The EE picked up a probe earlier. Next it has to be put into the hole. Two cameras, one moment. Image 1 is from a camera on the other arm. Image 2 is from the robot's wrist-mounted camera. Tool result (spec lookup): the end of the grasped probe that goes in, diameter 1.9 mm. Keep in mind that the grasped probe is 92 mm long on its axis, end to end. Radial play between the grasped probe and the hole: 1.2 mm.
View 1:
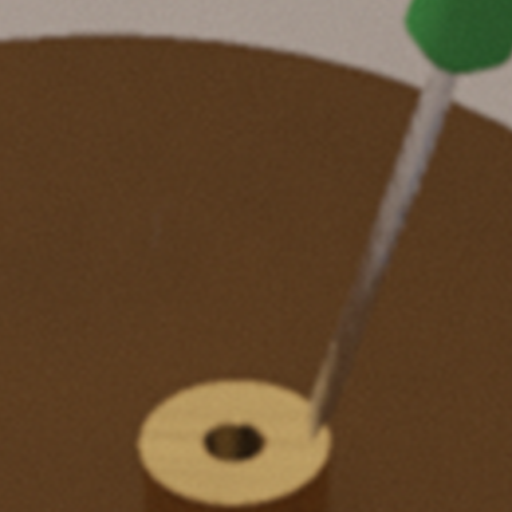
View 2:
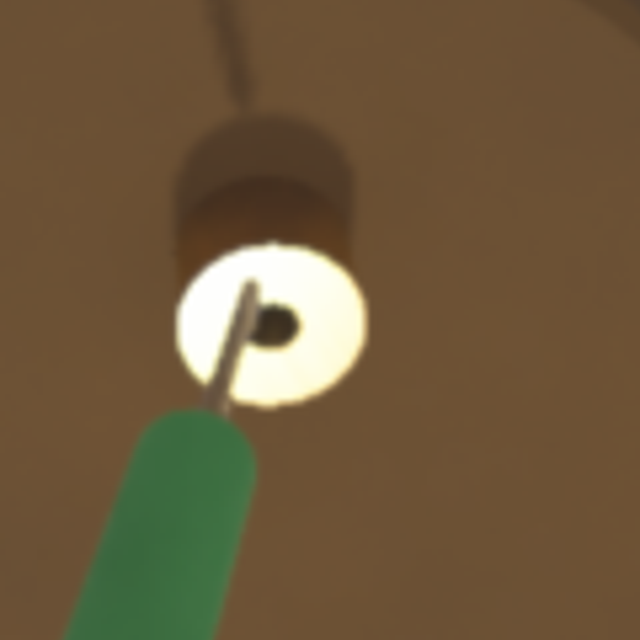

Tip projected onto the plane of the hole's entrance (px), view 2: (253, 262)
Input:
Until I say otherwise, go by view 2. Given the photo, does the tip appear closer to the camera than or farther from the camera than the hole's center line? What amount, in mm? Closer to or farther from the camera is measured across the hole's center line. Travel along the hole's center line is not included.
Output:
Closer, 5.7 mm
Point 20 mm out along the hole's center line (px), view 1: (228, 215)
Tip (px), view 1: (310, 440)
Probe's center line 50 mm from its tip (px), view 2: (161, 569)
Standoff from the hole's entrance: 1.8 mm
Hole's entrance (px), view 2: (271, 326)
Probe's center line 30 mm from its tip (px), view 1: (434, 101)
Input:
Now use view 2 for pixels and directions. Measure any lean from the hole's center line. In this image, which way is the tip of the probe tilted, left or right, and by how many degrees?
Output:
Right, 8.0 degrees
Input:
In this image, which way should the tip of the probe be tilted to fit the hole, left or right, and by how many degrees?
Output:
Left, 8.0 degrees
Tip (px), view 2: (255, 275)
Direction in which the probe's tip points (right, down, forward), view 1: [-0.26, 0.71, 0.65]
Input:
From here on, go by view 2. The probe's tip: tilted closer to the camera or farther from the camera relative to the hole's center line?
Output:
Farther
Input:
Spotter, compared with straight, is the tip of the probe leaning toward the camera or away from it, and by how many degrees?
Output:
Away from the camera, 14.2°
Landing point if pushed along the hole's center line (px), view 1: (310, 460)
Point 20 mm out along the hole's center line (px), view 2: (292, 490)
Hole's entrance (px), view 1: (234, 441)
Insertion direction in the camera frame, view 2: [0.01, -0.49, 0.87]
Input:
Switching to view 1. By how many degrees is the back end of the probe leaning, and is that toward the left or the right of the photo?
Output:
16.3°, toward the right.
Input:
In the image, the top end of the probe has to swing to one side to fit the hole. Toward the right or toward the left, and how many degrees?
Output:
Toward the left, 16.3°
